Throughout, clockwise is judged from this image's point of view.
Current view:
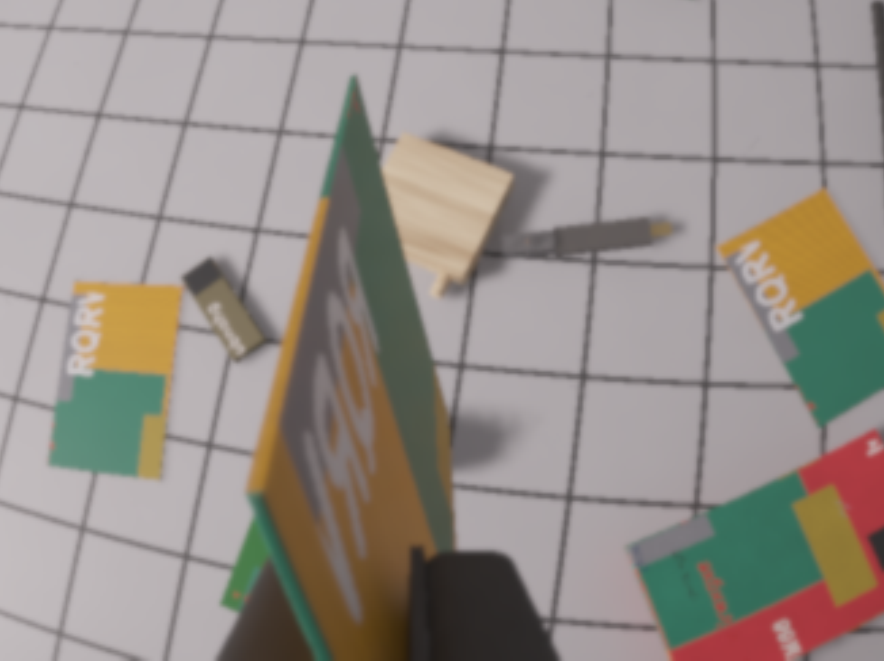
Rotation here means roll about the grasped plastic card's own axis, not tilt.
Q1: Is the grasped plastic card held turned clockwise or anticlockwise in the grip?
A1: Anticlockwise
